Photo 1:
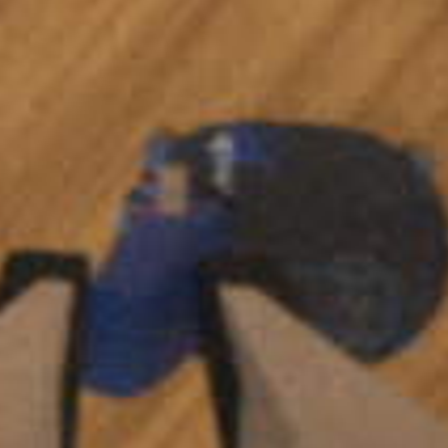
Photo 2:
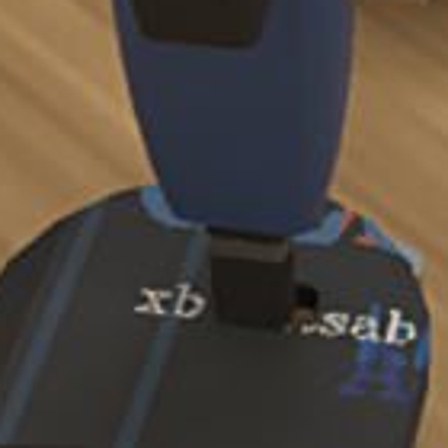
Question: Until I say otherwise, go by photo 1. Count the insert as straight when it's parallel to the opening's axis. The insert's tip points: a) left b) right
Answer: b
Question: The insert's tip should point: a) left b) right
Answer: a
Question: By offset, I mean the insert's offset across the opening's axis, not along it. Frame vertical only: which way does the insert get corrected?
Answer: Toward the top
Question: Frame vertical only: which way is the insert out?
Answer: Toward the bottom
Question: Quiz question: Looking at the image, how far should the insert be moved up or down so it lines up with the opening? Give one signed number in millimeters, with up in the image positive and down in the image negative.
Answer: +1 mm
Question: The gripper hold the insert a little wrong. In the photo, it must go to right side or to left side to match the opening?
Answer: Left side
